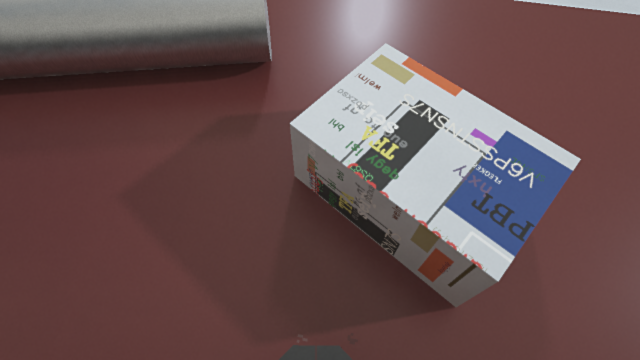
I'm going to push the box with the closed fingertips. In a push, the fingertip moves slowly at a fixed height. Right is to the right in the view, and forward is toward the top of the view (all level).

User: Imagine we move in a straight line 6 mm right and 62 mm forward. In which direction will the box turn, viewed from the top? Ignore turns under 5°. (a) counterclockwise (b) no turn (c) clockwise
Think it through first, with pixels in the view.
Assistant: The push goes from [316, 352] to [336, 143].
In the view, it goes mostly up.
The center of mass is at [419, 168].
The push's line passes left of the center of mass.
Pushing up, left of the center of mass, turns it clockwise.
Answer: c
